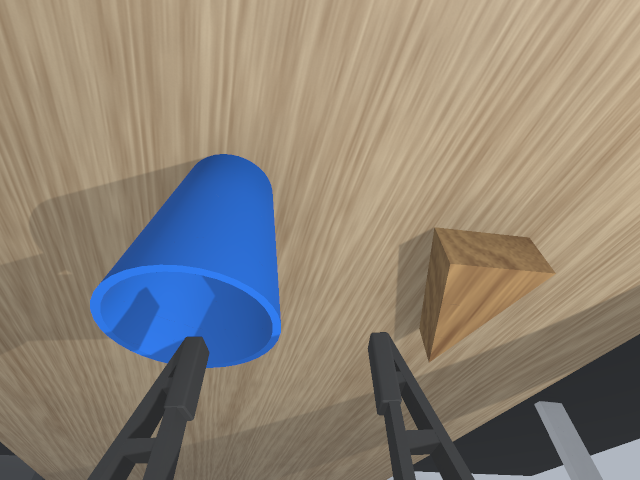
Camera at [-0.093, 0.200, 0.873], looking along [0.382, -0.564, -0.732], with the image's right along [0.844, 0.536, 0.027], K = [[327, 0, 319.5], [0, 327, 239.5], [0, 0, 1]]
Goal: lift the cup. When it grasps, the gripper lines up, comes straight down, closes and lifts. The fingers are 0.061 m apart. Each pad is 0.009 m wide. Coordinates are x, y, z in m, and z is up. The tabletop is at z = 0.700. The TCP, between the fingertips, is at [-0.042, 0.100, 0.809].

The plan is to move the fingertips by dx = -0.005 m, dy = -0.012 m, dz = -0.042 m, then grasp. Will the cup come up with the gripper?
Yes

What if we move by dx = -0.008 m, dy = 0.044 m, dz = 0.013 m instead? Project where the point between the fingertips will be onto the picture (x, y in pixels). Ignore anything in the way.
[340, 305]

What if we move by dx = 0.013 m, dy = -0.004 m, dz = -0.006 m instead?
[313, 340]

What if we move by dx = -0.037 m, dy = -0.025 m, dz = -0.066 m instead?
[208, 231]

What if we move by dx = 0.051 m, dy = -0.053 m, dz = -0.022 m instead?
[322, 371]
